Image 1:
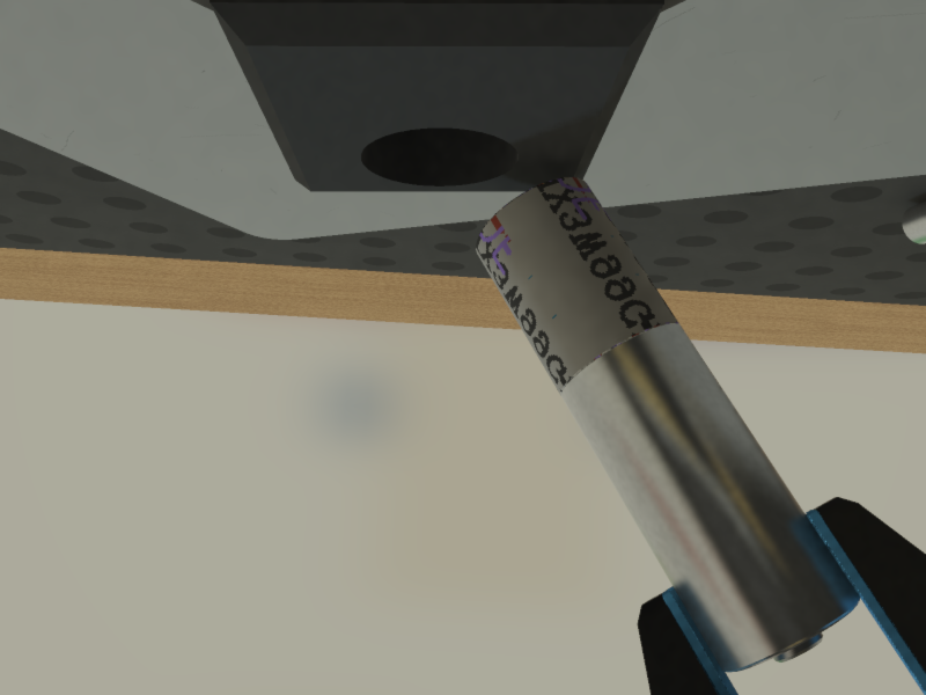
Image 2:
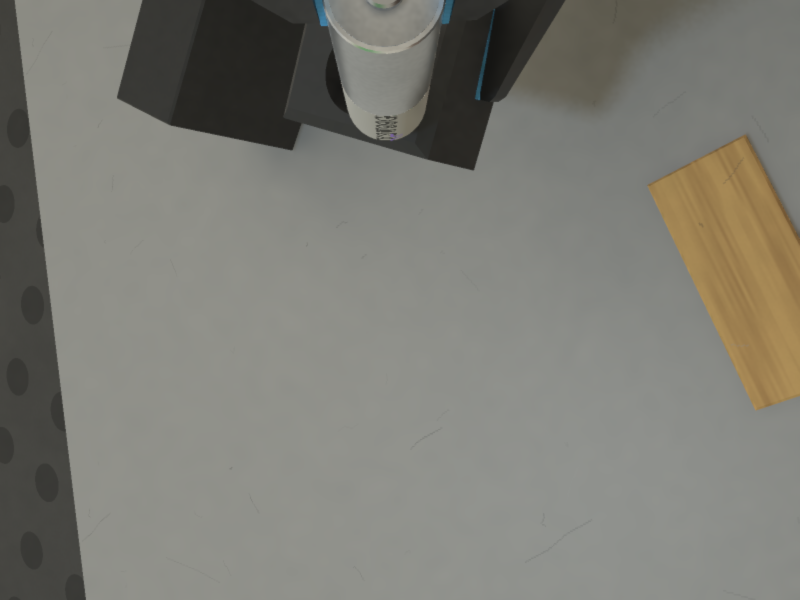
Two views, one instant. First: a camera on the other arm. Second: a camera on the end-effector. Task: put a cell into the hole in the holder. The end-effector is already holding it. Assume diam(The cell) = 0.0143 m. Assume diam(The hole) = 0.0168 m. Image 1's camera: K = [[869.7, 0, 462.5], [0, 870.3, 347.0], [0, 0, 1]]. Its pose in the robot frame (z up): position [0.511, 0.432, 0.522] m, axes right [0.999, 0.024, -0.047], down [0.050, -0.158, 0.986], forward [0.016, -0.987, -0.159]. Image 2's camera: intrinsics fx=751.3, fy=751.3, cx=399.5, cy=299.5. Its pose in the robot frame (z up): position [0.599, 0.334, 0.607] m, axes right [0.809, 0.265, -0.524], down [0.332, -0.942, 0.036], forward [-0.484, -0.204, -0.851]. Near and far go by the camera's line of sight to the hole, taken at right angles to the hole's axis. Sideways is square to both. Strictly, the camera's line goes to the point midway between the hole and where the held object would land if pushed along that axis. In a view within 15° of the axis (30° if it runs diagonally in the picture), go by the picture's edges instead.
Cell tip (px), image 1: [530, 217]
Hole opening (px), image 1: [439, 159]
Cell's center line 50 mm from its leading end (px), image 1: [792, 637]
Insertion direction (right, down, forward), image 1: [-0.01, -0.99, 0.16]
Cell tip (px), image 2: [386, 101]
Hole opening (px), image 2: [362, 71]
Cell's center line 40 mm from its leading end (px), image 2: [384, 21]
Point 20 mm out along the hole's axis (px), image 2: [299, 46]
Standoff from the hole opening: 5 mm
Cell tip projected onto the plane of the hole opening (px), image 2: [400, 106]
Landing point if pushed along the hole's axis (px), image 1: [529, 174]

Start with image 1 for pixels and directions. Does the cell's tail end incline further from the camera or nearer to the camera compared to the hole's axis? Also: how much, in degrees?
Nearer, 11°

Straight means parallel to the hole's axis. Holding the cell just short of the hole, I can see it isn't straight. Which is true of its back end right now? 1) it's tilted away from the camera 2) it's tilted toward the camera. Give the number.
2

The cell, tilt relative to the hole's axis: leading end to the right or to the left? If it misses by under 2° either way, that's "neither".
Left

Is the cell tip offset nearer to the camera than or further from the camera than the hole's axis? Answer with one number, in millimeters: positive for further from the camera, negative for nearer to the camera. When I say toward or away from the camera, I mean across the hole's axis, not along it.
5

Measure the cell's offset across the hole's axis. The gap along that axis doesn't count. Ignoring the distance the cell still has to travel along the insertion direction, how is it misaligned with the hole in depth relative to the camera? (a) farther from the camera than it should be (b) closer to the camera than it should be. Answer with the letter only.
a
